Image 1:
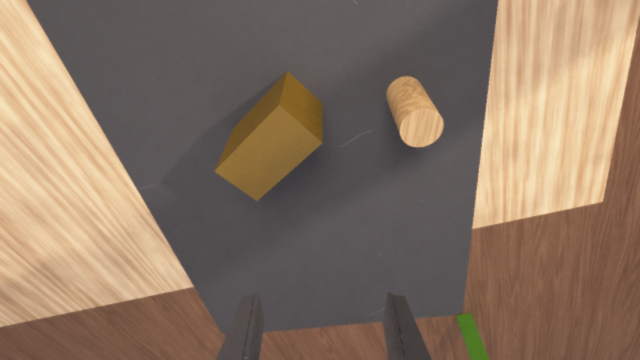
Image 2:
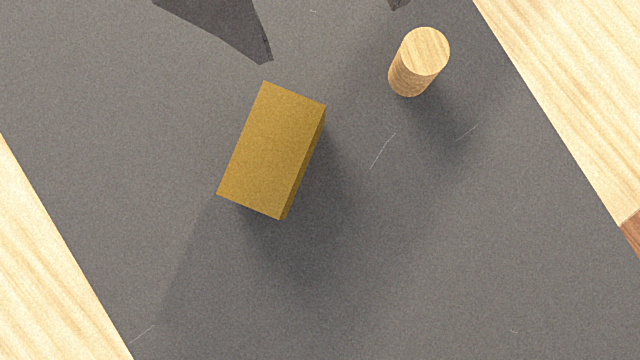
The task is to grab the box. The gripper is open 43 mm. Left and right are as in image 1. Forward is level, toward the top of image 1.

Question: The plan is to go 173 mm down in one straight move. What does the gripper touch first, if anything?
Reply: The box
